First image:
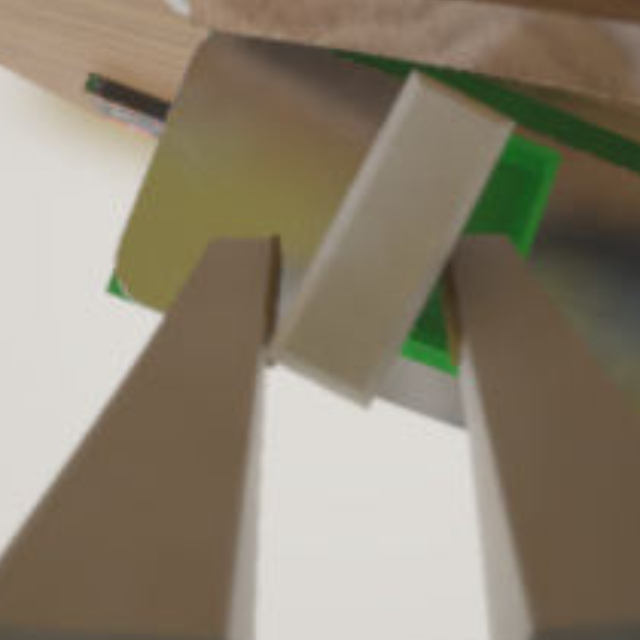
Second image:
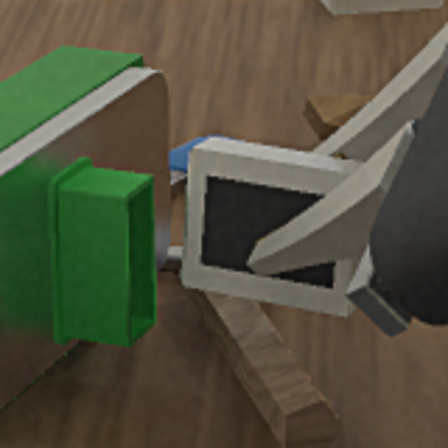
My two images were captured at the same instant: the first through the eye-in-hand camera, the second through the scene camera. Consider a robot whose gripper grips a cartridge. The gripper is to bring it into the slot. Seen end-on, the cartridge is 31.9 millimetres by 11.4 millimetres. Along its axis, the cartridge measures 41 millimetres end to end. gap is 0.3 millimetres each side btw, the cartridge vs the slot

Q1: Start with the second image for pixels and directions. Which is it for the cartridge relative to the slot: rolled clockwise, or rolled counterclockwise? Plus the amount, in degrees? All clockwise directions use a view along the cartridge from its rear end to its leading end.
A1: 6° clockwise
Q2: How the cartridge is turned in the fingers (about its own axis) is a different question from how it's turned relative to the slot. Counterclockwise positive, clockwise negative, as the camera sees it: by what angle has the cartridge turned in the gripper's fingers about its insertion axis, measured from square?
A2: -28°
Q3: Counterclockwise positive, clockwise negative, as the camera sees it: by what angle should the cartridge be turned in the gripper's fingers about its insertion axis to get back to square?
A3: 28°
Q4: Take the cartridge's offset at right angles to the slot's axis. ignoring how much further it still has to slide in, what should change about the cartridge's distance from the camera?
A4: make it closer
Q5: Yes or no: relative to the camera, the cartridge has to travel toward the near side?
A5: Yes
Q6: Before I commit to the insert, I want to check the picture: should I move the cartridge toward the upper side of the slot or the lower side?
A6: Move it toward the lower side in the picture.
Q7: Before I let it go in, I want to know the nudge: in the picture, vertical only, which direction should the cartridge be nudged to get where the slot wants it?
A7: Down
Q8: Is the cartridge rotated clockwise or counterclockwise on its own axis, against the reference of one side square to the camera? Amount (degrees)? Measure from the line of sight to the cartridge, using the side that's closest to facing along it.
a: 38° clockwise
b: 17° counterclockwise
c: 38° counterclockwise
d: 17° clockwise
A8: b
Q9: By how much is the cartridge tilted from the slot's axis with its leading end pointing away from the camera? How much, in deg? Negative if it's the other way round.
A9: -1
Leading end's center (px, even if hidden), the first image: [375, 264]
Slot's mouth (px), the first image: [476, 245]
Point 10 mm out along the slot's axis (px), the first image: [487, 242]
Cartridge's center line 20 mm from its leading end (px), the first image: [381, 253]
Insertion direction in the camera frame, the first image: [-0.02, 0.04, 1.00]
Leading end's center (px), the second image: [192, 210]
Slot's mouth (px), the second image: [141, 261]
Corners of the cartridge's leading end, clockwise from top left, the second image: [189, 151], [203, 143], [195, 267], [180, 277]
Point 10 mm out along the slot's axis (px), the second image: [182, 268]
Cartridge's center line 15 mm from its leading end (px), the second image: [254, 221]
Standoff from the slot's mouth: 6.6 mm
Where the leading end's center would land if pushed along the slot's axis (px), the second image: [165, 206]
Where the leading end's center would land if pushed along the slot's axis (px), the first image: [373, 266]
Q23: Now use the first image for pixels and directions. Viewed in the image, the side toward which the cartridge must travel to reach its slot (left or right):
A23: Right
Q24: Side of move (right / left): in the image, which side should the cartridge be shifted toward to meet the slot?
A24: Right
